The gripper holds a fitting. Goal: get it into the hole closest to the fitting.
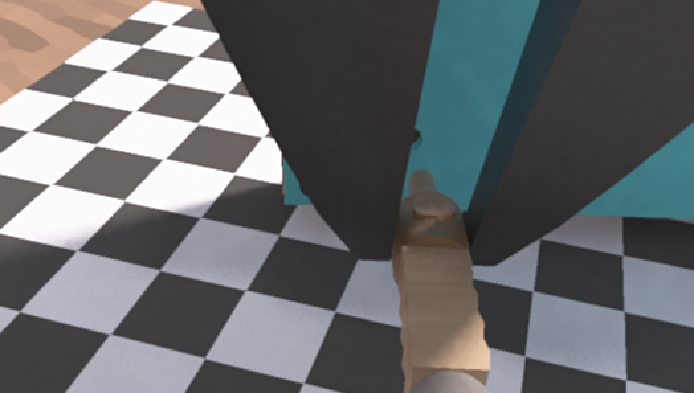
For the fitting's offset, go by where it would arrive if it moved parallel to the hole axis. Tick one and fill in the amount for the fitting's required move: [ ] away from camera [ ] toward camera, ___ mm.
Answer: Toward camera, 3 mm
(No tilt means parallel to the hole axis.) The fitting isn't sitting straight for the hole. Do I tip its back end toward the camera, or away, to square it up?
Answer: Away
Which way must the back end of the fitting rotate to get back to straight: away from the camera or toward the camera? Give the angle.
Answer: Away from the camera, 5.8°
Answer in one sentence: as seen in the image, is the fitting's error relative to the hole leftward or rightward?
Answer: Its error is rightward.
